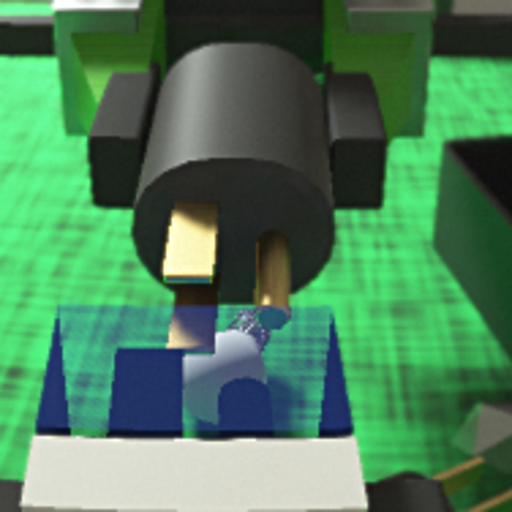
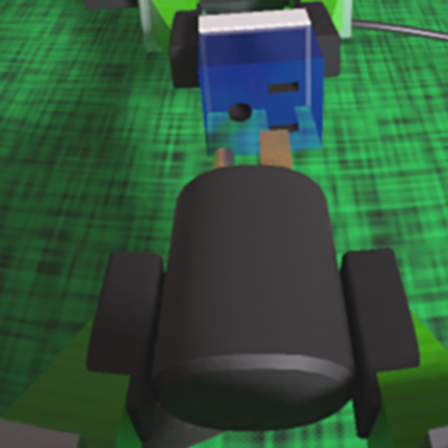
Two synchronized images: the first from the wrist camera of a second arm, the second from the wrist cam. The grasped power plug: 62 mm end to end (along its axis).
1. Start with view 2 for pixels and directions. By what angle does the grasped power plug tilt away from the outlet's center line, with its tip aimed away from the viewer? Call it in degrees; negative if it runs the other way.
0
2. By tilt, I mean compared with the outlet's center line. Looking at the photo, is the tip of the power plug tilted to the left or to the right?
To the right.
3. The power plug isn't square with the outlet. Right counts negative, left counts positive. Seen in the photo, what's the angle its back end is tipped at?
4°
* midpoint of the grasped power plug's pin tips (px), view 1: (228, 318)
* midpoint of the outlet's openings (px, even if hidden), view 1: (194, 395)
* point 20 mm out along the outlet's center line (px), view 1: (195, 293)
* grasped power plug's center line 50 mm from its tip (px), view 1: (239, 137)
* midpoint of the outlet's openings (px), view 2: (263, 110)
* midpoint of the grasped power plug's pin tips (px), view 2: (250, 154)
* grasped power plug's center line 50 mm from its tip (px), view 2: (253, 340)
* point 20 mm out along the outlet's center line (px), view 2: (271, 160)
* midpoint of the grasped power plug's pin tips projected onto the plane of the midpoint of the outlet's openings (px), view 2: (246, 115)
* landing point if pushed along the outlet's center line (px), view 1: (231, 401)
